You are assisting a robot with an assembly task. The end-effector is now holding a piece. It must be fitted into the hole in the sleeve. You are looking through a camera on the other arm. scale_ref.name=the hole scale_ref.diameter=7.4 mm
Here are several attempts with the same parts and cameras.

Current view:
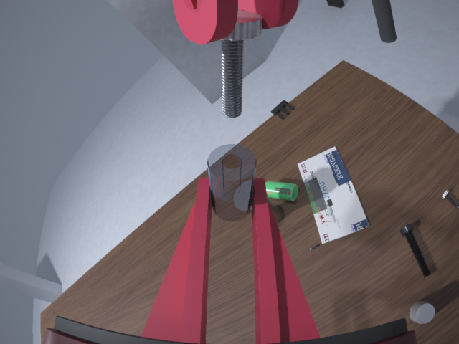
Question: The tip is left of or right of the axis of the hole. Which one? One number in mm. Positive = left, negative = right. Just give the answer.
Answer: 0.0
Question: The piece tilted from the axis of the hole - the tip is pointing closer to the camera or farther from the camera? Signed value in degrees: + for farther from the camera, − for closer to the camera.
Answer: 0
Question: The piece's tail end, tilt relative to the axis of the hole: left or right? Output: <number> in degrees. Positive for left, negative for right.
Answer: 0
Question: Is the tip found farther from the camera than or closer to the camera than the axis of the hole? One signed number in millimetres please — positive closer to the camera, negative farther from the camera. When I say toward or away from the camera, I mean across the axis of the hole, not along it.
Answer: 0.0
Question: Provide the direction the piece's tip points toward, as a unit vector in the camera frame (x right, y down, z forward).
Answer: [0.00, 0.63, 0.77]

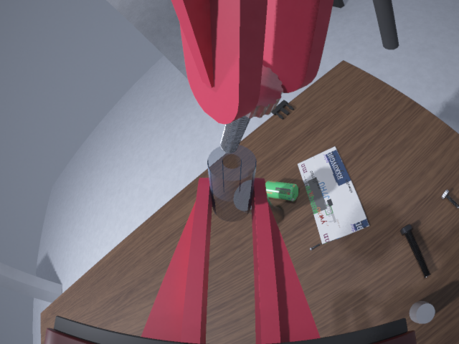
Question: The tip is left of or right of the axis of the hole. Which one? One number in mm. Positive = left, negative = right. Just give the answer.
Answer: 1.1
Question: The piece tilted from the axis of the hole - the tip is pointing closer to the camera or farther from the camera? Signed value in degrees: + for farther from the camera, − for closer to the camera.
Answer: 17
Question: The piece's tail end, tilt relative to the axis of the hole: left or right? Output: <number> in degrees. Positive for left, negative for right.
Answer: -11
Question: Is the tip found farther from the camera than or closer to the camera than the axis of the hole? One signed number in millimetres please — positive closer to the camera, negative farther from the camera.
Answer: 4.3
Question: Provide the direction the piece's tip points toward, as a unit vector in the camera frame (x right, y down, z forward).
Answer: [-0.18, 0.38, 0.91]

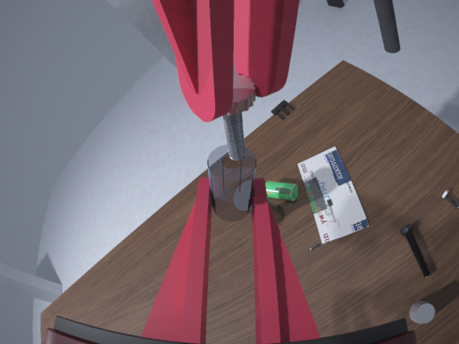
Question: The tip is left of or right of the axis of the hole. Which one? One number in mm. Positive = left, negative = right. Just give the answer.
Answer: -1.9
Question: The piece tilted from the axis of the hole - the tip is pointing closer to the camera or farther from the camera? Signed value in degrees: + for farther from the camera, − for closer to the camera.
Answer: 5
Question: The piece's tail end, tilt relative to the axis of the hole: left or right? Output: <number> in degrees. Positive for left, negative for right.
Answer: 5
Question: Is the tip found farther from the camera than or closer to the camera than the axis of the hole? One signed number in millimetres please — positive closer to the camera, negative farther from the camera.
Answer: -0.7
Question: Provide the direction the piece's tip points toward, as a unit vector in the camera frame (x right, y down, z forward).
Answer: [0.10, 0.56, 0.82]

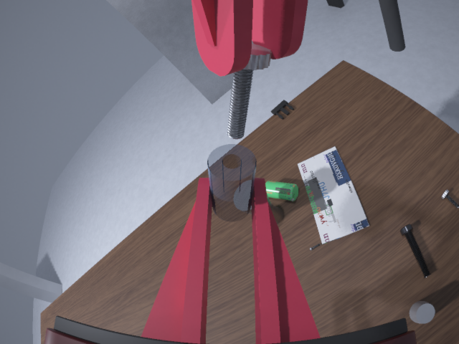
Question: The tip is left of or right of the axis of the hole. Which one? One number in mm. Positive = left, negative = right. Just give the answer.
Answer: -1.2
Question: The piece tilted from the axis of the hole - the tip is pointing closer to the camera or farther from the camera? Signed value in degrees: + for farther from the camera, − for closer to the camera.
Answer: -7
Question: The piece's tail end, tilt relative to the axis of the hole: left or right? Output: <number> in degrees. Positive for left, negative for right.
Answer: -5
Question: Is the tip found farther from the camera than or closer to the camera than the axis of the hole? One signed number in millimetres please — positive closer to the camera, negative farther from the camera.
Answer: -1.4
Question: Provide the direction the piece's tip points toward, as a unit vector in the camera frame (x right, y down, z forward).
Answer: [-0.09, 0.72, 0.69]

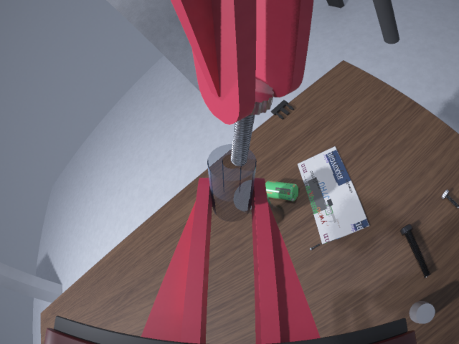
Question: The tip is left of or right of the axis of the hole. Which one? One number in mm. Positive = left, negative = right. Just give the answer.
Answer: -2.6
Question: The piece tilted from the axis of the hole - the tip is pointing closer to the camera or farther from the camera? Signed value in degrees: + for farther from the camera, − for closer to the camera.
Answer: -1
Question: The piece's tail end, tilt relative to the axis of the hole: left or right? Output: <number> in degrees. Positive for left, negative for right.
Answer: -4
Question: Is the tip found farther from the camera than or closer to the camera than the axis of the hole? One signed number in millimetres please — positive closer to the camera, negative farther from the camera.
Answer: 1.1
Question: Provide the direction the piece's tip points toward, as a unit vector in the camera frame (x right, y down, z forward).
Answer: [-0.07, 0.64, 0.77]

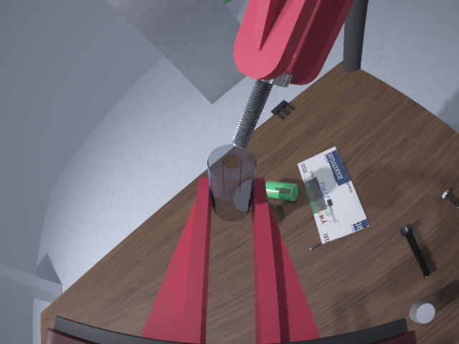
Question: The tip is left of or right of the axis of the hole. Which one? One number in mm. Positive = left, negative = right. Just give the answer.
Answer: -2.5
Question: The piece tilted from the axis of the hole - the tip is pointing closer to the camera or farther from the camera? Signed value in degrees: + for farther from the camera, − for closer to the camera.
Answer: -14
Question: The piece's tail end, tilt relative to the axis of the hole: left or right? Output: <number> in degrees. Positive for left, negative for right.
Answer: -18
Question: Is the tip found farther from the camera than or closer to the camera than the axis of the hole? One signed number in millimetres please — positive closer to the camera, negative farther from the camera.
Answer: -2.0
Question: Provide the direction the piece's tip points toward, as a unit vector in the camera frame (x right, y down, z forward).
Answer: [-0.32, 0.76, 0.57]
